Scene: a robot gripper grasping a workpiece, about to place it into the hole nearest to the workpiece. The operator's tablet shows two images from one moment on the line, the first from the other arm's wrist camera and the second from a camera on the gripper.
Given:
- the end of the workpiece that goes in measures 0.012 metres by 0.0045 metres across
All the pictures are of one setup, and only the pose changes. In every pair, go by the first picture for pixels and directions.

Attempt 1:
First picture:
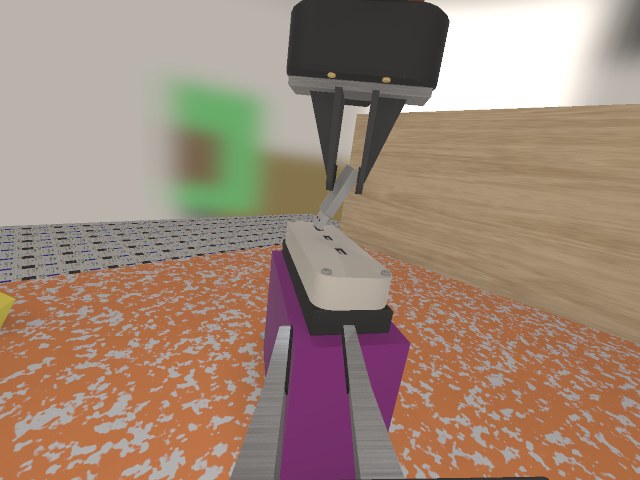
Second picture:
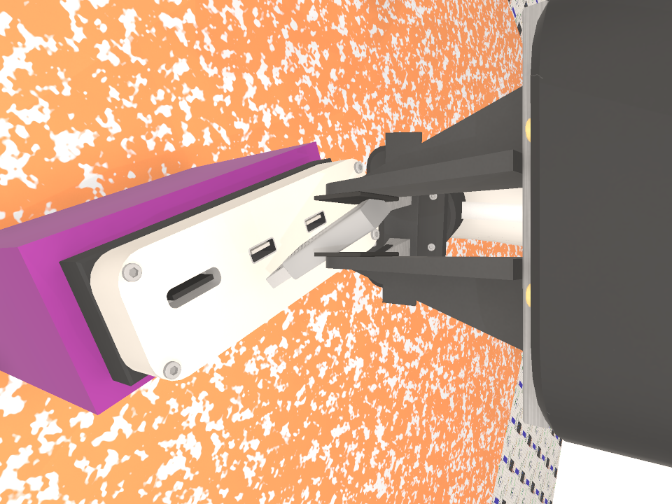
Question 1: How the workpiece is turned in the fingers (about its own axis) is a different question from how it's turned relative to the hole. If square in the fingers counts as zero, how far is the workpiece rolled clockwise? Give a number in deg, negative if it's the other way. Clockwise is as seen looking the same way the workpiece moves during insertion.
-30
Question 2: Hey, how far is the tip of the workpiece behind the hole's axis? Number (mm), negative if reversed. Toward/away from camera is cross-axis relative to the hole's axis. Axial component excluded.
+1
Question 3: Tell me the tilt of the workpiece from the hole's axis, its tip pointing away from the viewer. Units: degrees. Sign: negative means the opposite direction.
+1
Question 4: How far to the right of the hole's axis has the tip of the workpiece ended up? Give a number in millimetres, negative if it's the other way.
-10
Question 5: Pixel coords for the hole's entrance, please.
[327, 237]

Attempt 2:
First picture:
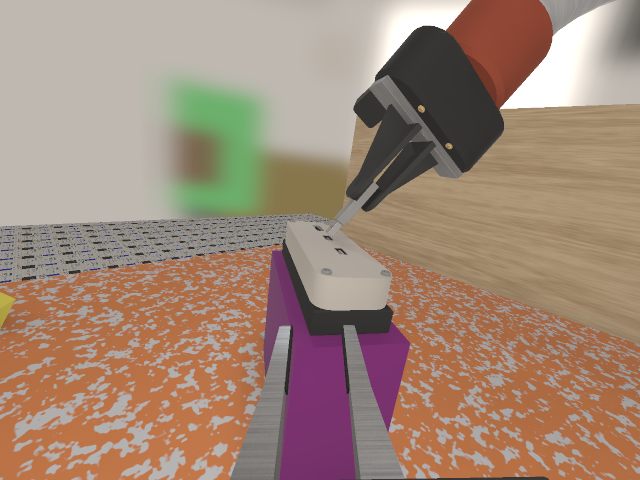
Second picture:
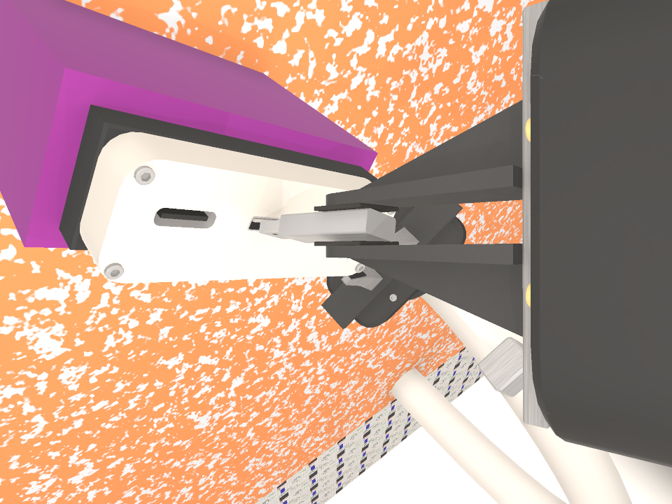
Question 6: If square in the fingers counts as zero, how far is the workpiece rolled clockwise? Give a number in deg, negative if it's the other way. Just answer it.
+10
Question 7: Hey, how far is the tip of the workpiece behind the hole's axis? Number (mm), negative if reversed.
-1
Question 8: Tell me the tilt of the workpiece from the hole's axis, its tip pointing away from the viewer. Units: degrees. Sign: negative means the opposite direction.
-11
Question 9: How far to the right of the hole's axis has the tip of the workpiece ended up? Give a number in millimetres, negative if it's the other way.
0
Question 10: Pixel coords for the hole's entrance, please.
[327, 237]
